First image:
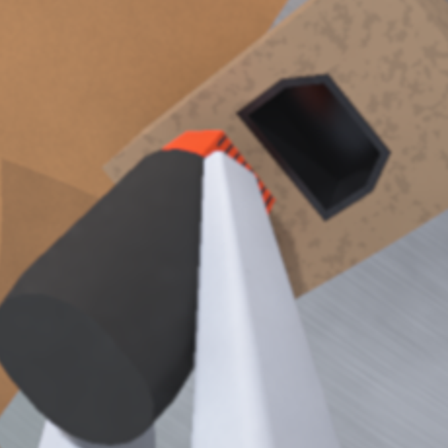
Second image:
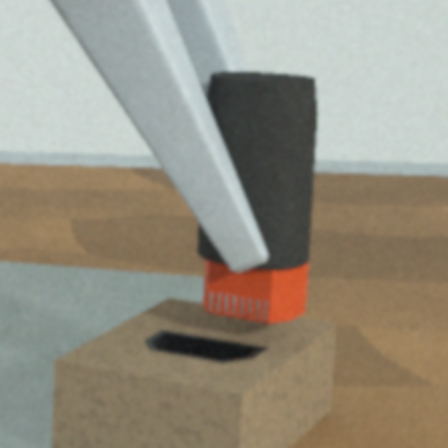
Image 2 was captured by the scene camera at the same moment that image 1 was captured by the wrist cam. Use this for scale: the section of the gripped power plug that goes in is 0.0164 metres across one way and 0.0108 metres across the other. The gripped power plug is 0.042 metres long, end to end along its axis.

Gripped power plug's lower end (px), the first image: [219, 183]
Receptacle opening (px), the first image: [319, 141]
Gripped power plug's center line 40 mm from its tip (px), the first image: [78, 361]
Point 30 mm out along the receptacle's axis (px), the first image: [255, 258]
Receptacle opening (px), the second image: [200, 347]
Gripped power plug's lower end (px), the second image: [248, 312]
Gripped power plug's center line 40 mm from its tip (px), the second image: [261, 87]
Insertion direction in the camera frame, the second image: [-0.01, 0.99, 0.17]
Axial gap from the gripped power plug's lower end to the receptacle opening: 3.9 mm
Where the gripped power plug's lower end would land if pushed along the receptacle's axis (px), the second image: [247, 333]
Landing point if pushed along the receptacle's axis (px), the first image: [228, 171]
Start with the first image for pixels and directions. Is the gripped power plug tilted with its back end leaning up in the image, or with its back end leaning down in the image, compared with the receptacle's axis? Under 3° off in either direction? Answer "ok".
ok
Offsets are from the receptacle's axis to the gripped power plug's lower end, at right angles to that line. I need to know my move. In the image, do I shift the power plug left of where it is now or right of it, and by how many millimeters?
Right of it, 12.3 mm
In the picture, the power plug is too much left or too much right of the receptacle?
Too much left
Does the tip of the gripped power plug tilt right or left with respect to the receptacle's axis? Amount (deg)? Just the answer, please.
0°
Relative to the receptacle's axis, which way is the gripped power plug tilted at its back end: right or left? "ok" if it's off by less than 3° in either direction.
ok
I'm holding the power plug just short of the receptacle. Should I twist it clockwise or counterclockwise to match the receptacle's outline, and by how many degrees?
Counterclockwise, 2 degrees.
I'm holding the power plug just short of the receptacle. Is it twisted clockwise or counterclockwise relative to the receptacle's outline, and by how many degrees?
Clockwise, 2 degrees.
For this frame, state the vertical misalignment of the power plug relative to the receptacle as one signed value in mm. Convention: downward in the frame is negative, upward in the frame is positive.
-6.2 mm
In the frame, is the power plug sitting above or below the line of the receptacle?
Below
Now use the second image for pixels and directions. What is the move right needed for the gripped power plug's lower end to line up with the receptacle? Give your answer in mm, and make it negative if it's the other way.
-7.8
